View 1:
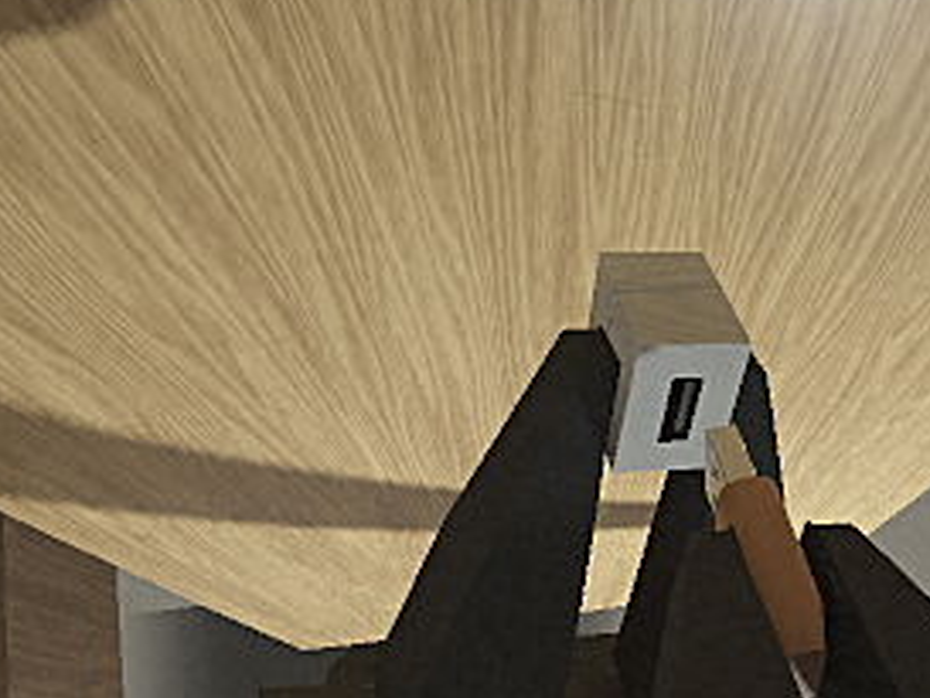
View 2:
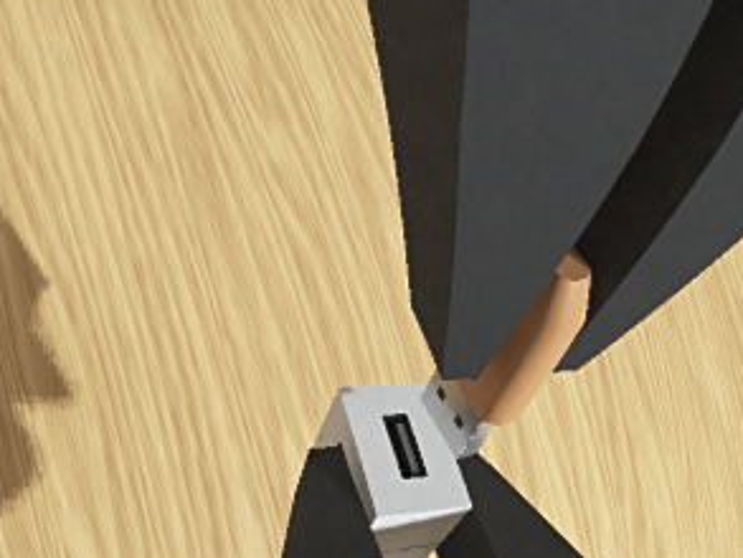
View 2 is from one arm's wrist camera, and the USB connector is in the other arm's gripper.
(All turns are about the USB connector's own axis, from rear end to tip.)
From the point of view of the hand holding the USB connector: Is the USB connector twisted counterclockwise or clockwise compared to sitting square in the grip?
counterclockwise
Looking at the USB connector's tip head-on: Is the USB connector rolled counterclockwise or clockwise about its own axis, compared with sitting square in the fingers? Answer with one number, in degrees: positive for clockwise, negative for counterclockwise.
12
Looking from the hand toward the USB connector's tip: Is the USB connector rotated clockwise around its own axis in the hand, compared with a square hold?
no
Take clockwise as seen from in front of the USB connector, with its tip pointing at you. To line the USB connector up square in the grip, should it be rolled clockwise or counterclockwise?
counterclockwise
